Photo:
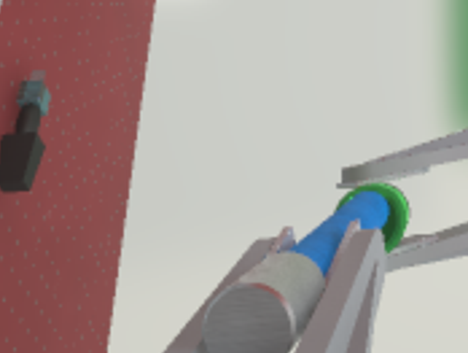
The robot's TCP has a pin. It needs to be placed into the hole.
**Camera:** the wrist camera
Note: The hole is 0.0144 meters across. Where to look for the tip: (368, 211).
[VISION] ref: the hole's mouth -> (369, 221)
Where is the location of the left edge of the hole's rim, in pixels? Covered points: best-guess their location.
(342, 222)
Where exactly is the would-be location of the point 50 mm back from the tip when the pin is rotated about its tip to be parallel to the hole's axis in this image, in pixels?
(342, 228)
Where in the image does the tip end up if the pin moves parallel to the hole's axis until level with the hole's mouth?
(369, 210)
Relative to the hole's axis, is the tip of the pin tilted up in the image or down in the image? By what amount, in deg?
up, 10 deg
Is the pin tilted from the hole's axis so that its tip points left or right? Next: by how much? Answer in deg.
right, 8 deg
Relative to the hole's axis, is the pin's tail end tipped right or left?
left
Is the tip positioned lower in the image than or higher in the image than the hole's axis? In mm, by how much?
higher, 2.9 mm
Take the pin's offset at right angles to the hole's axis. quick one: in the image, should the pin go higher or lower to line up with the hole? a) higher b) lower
b
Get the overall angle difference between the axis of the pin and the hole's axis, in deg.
12 deg
